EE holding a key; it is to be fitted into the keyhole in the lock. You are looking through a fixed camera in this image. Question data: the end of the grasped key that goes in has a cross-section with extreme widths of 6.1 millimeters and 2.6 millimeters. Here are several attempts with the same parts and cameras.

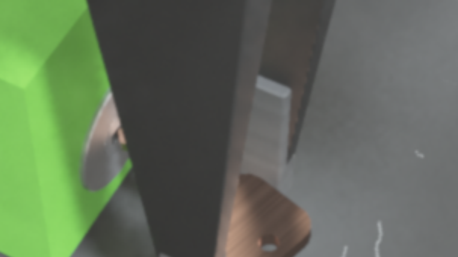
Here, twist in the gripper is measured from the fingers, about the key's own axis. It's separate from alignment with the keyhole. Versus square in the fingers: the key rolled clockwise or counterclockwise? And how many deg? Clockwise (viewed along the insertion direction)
Clockwise, 1°
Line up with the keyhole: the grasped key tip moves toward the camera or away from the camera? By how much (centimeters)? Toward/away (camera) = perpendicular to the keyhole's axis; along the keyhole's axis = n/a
0.0 cm
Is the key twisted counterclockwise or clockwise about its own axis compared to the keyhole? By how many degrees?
0°
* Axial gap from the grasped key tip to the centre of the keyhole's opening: 0.1 cm

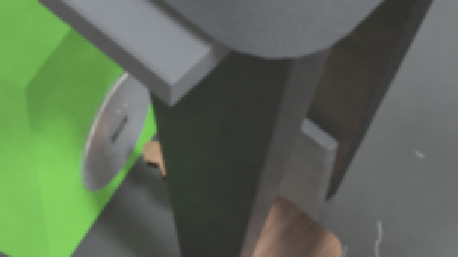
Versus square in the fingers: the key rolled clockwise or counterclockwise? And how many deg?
0°
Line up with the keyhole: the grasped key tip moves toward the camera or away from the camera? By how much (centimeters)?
Toward, 0.3 cm
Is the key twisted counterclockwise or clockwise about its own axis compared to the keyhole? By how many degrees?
Counterclockwise, 4°
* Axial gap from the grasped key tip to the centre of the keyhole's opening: 0.6 cm

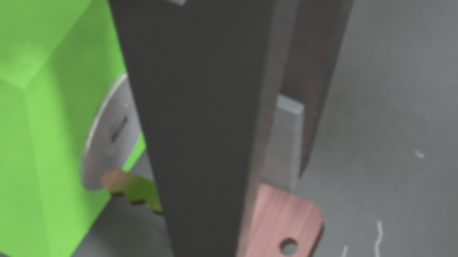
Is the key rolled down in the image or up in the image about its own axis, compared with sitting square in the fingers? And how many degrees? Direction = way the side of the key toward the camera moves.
Down, 15°
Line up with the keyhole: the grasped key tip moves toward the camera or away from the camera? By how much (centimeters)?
Away, 0.3 cm
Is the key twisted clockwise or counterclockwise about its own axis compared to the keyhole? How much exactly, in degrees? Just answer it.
Counterclockwise, 15°
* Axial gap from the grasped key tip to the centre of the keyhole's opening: 0.2 cm

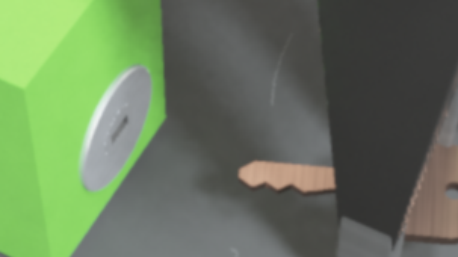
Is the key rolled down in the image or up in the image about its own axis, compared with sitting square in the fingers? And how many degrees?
Down, 9°
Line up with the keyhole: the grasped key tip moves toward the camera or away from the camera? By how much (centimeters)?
Toward, 0.1 cm
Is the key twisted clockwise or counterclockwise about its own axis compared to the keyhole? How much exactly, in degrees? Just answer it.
Counterclockwise, 9°
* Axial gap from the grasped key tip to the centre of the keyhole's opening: 2.8 cm

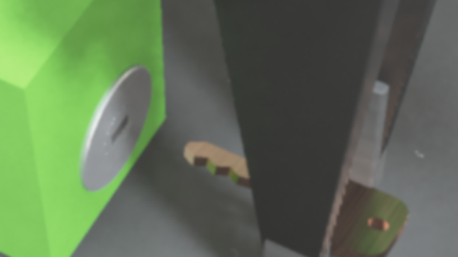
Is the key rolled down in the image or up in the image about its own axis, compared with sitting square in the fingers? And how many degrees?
Up, 20°
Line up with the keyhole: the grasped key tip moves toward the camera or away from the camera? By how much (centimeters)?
Toward, 0.3 cm
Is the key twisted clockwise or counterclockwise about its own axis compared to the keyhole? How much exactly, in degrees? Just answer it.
Clockwise, 18°
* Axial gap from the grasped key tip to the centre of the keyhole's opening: 1.4 cm
